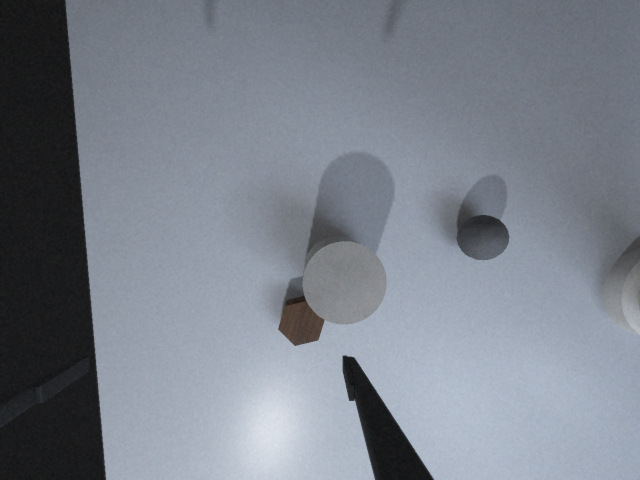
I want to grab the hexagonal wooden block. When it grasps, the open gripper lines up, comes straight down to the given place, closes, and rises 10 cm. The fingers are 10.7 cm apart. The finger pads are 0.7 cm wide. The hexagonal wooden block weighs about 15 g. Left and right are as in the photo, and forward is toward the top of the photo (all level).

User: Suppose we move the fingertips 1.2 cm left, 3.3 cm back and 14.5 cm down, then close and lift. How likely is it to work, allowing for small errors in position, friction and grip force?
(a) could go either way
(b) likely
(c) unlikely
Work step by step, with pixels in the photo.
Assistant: Open fingertips: [198, 317] and [311, 318]
Their height above the table: 0.6 cm
Way in: a finger hits the hexagonal wooden block at [312, 319].
Answer: c

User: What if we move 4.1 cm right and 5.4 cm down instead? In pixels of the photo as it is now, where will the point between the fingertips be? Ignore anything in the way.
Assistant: [313, 317]

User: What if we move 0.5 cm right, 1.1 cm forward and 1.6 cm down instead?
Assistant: [239, 323]

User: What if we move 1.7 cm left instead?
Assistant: [177, 363]

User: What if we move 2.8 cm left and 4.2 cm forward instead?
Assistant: [146, 266]

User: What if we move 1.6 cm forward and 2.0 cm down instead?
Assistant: [230, 311]

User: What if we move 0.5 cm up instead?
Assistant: [214, 368]

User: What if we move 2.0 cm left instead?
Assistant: [170, 363]
